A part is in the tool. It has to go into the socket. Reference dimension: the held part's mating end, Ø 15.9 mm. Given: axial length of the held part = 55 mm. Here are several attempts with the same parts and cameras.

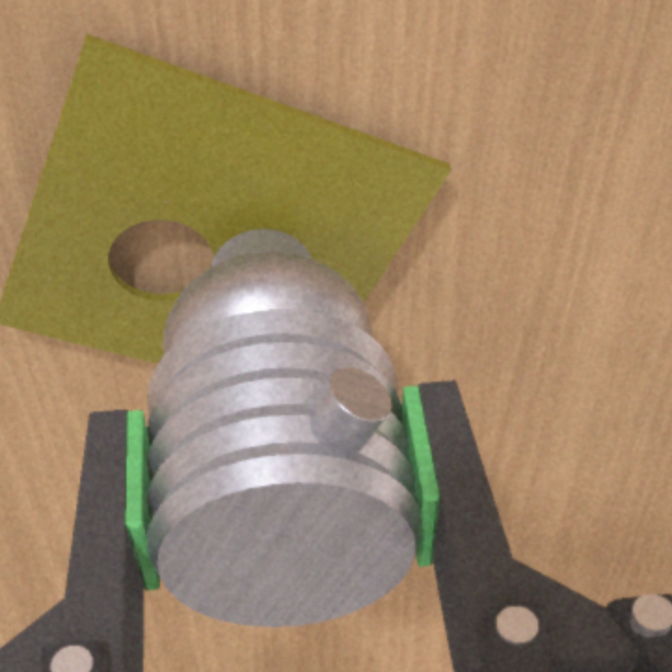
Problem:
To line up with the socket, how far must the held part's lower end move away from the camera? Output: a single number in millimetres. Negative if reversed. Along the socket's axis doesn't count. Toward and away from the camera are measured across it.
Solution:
1

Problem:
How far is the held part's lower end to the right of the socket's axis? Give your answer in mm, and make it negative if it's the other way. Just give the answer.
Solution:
16

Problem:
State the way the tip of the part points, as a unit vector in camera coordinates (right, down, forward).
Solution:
[-0.07, -0.80, 0.60]

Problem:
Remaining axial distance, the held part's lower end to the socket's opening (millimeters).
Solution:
4 mm

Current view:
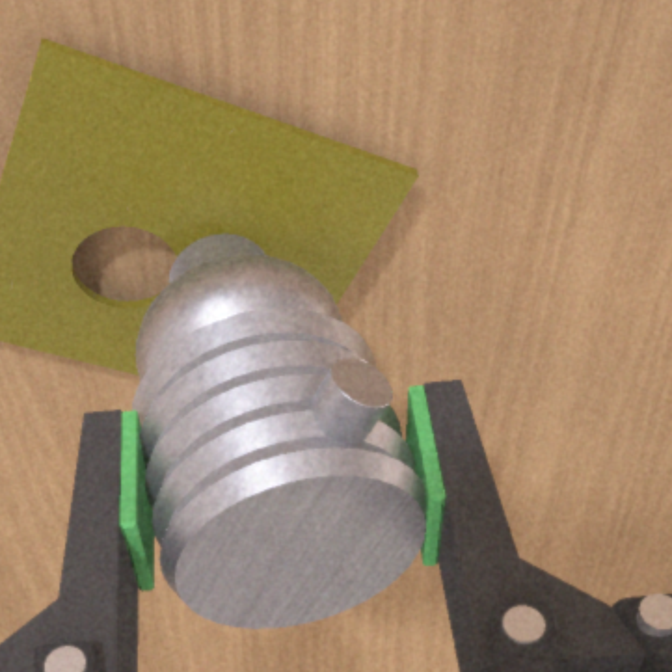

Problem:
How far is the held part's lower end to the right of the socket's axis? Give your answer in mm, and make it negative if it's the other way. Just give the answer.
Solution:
14

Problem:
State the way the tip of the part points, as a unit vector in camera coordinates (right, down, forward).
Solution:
[-0.23, -0.77, 0.59]

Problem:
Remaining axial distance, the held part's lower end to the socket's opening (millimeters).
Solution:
2 mm

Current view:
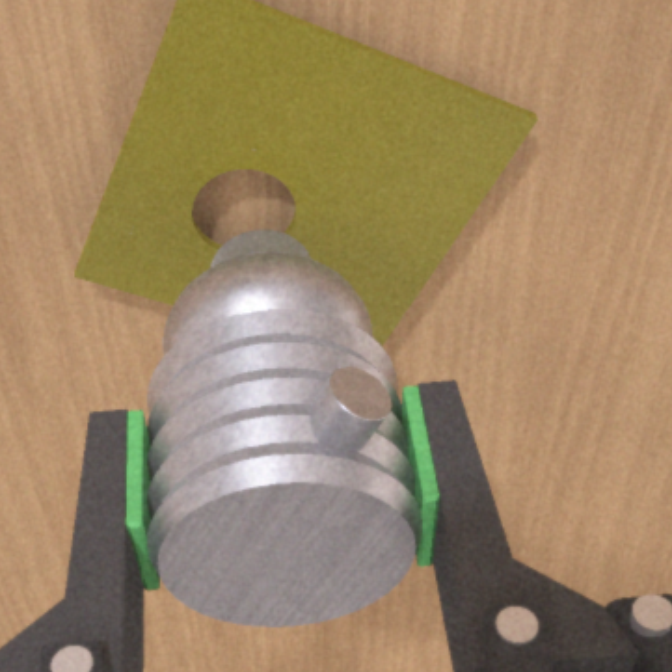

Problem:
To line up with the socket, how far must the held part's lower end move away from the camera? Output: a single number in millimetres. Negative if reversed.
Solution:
-3

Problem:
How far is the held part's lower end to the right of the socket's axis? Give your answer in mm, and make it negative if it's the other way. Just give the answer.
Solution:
2

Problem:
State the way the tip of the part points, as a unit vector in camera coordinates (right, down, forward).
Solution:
[-0.07, -0.80, 0.60]

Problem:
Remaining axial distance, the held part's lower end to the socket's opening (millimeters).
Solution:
9 mm

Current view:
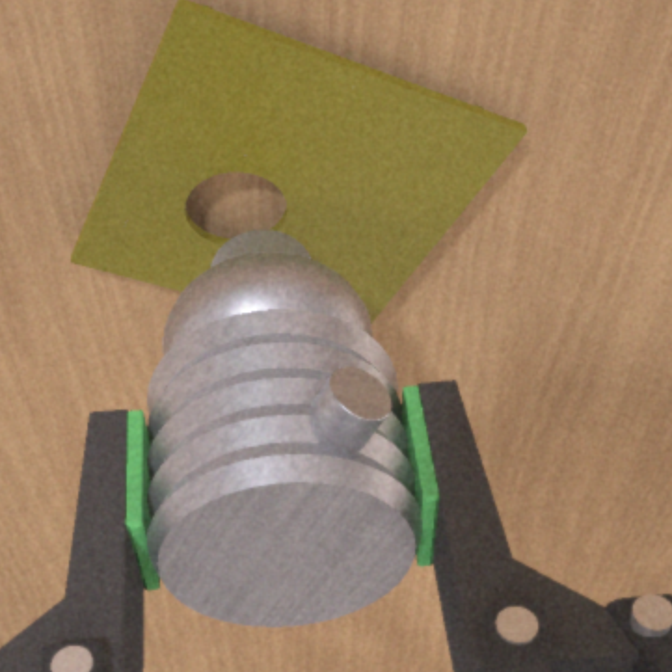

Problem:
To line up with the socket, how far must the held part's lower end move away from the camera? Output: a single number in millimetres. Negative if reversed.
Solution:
1

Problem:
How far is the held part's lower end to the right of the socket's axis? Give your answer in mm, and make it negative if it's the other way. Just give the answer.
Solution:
4

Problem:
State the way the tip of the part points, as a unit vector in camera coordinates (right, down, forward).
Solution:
[-0.07, -0.80, 0.60]

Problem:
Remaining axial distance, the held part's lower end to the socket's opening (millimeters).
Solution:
13 mm

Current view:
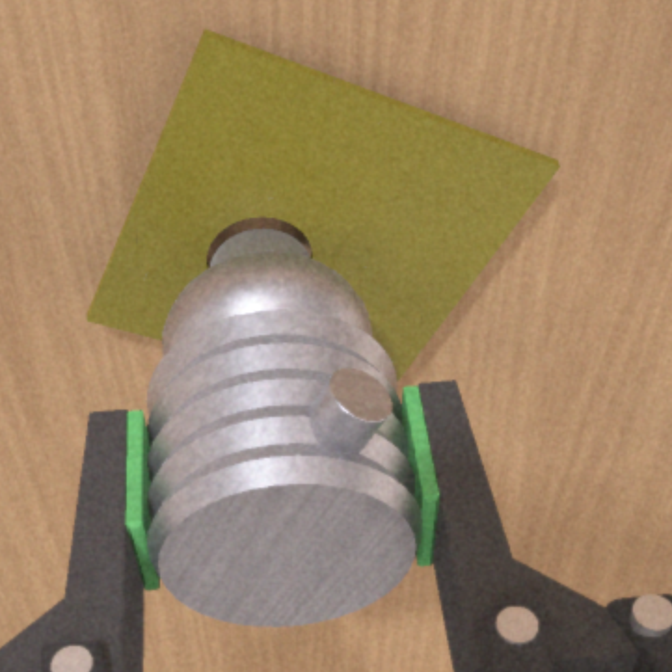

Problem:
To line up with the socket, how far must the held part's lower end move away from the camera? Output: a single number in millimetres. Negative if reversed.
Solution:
0

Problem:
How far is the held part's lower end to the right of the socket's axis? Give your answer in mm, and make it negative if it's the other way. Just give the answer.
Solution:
0

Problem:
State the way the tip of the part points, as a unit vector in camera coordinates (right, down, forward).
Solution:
[-0.08, -0.80, 0.59]

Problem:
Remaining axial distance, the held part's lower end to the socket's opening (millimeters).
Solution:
1 mm

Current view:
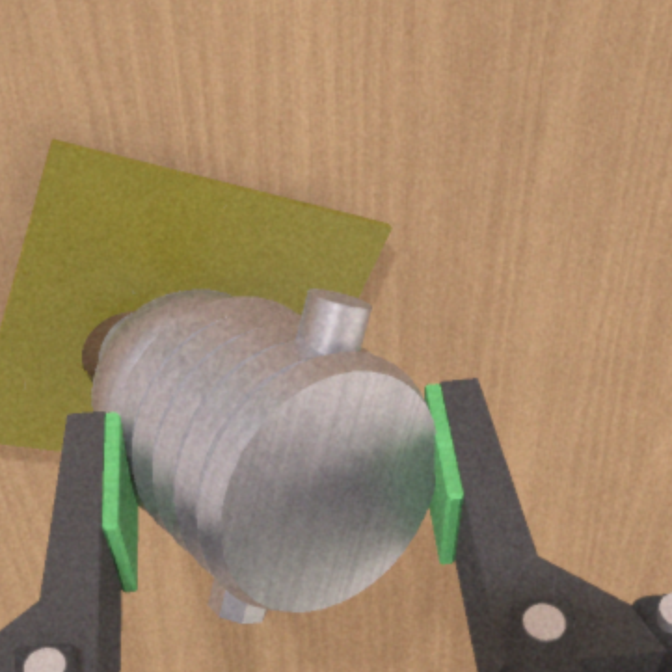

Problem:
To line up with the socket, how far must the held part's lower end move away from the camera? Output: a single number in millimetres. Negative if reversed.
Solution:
2

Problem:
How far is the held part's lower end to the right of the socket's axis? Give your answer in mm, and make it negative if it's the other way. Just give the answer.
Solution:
1

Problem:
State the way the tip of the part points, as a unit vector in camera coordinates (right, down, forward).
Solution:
[-0.53, -0.41, 0.74]

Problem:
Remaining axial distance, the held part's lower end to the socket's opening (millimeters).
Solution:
4 mm

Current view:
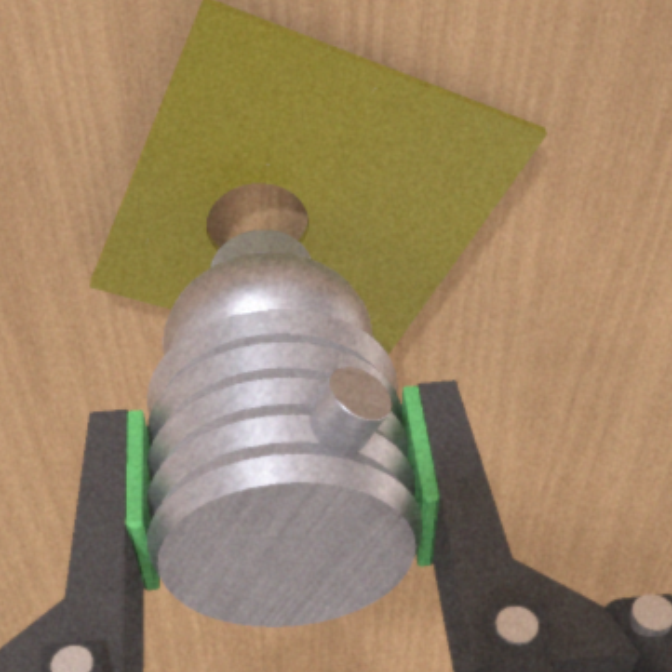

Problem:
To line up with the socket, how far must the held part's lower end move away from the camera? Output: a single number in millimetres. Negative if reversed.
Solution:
0

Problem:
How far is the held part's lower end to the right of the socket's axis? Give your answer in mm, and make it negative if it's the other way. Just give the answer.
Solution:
0

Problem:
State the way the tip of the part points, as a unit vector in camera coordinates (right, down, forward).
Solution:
[-0.07, -0.80, 0.60]

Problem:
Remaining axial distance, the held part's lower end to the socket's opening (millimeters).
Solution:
10 mm

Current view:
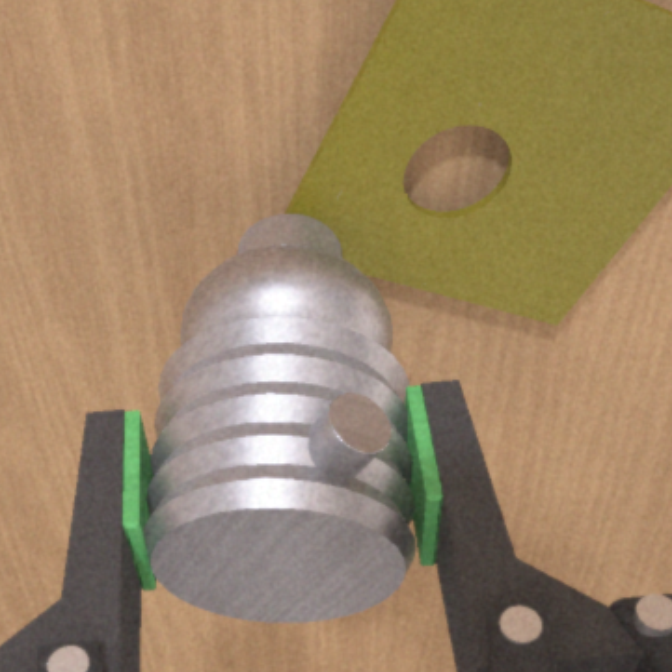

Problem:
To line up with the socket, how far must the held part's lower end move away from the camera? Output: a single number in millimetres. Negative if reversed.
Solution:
-1

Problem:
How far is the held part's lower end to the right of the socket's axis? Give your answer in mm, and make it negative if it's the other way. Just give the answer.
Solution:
-27

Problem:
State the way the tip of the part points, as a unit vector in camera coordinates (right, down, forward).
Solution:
[0.03, -0.86, 0.51]

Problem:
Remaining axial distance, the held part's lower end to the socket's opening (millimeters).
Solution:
3 mm
